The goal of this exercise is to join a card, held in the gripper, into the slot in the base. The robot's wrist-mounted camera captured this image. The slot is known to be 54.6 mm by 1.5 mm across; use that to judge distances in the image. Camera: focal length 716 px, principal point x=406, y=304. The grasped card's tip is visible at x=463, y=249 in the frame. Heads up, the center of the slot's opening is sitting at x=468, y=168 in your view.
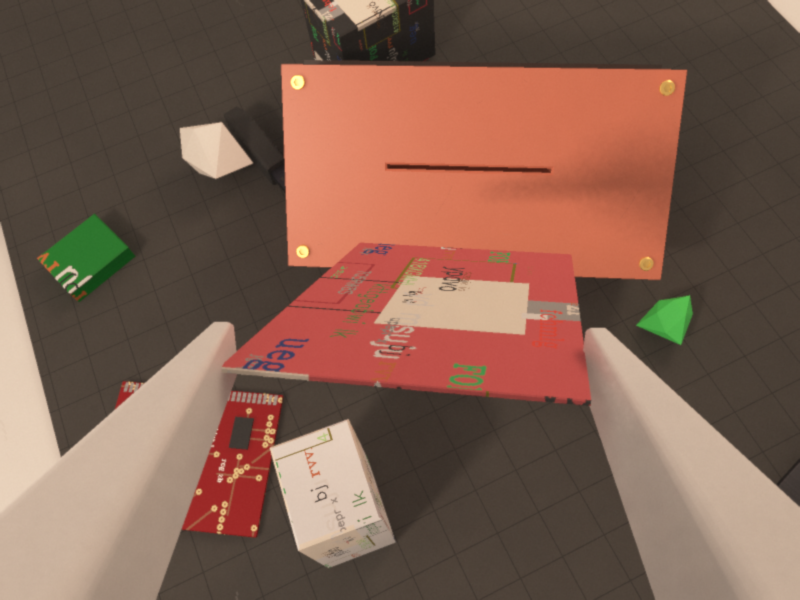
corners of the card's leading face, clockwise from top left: x=365, y=242, x=565, y=253, x=565, y=257, x=365, y=246
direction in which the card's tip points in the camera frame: [0.18, -0.30, 0.94]
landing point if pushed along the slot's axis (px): x=466, y=207

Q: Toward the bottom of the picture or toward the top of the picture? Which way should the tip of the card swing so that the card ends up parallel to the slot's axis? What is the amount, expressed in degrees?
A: 0 deg

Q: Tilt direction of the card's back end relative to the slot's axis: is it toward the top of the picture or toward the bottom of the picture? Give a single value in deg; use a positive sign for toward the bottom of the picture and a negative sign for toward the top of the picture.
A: 0

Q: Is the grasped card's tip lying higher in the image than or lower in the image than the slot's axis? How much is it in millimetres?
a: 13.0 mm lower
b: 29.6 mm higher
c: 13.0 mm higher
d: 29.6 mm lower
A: a

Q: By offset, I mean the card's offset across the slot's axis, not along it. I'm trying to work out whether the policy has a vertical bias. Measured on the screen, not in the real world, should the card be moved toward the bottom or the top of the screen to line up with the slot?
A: Top
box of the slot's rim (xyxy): [389, 164, 549, 173]
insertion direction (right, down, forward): [0.09, -0.30, 0.95]
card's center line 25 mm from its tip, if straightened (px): x=460, y=275
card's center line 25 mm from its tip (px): x=450, y=275

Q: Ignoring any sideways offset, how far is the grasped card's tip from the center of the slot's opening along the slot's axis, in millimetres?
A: Can't tell exactly from nearly end-on: roughly 60 to 85 mm. A side view would settle it.

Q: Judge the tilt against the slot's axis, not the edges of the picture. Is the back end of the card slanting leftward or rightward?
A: It slants leftward.

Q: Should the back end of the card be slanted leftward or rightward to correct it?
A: It should be slanted rightward.
